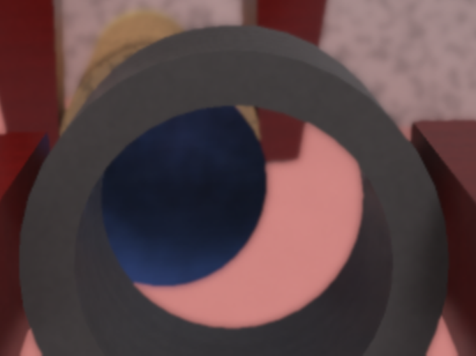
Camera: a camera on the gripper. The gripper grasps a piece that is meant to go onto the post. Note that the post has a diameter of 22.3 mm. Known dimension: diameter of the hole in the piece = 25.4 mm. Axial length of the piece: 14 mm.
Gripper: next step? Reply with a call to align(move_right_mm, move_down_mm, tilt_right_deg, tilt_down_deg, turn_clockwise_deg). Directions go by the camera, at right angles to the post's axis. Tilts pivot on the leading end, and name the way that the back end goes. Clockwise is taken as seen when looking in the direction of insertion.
align(-5.5, 1.3, 7, -5, 0)
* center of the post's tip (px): [168, 184]
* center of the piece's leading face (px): [231, 198]
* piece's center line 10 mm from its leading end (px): [232, 242]
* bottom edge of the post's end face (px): [168, 287]
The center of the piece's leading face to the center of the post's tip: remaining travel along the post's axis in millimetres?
Can't tell exactly when looking along the axis: roughly 6 to 17 mm. A look from the side would help.
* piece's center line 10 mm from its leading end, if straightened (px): [247, 231]
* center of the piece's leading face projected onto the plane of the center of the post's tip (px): [218, 170]
